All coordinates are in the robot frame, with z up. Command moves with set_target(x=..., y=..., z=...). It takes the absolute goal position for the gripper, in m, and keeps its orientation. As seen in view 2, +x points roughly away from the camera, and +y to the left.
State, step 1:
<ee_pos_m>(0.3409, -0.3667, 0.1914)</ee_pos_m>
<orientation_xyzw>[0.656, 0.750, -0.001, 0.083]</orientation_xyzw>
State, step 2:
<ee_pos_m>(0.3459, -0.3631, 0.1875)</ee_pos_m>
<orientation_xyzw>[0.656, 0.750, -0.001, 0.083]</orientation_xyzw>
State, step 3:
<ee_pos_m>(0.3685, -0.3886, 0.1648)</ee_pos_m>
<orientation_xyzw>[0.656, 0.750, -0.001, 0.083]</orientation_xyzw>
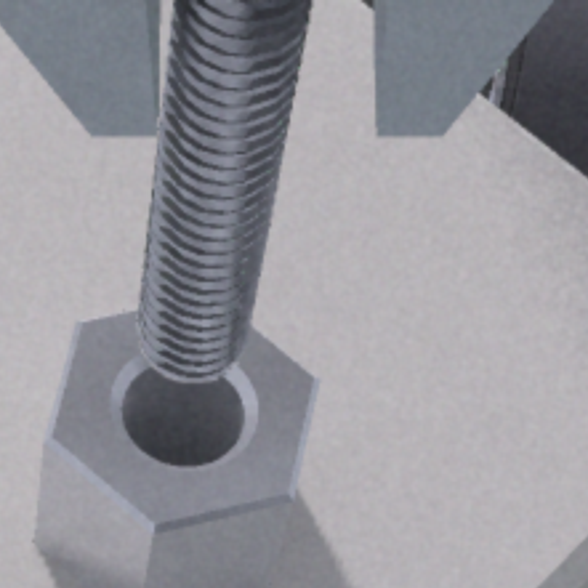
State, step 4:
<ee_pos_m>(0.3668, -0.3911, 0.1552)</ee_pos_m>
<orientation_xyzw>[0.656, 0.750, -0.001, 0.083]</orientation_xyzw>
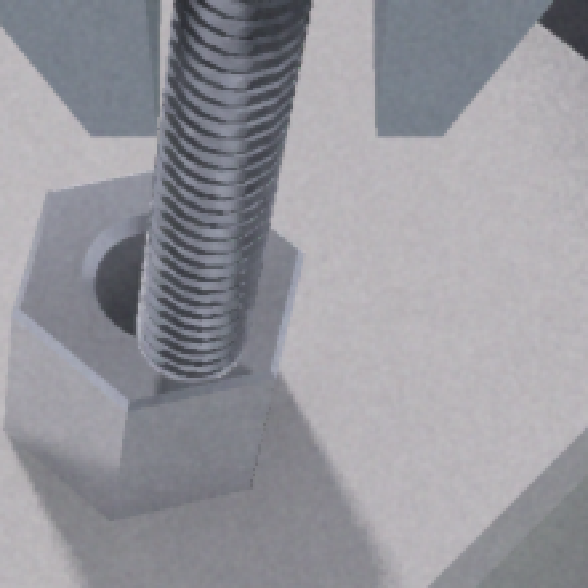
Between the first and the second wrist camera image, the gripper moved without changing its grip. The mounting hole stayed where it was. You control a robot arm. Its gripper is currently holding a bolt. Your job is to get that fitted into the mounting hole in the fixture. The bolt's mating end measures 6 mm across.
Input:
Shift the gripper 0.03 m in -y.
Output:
set_target(x=0.3668, y=-0.4211, z=0.1552)
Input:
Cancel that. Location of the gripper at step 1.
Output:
(0.3409, -0.3667, 0.1914)
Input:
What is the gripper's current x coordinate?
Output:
0.3668 m
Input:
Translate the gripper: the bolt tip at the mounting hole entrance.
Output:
set_target(x=0.3713, y=-0.3890, z=0.1533)
